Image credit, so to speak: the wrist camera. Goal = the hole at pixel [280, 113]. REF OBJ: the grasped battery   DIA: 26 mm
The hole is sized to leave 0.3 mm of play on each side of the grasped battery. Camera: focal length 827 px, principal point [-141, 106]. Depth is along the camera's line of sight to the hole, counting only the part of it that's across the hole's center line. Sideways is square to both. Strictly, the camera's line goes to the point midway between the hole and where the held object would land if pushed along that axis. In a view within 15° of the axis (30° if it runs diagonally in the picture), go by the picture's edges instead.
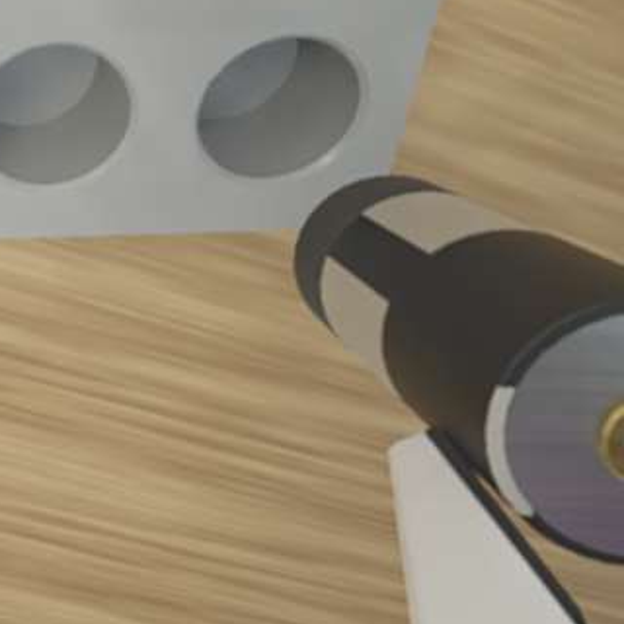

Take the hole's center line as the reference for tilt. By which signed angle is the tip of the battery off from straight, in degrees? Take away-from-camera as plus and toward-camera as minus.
+20°

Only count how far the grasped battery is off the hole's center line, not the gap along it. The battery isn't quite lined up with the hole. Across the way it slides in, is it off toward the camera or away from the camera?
away
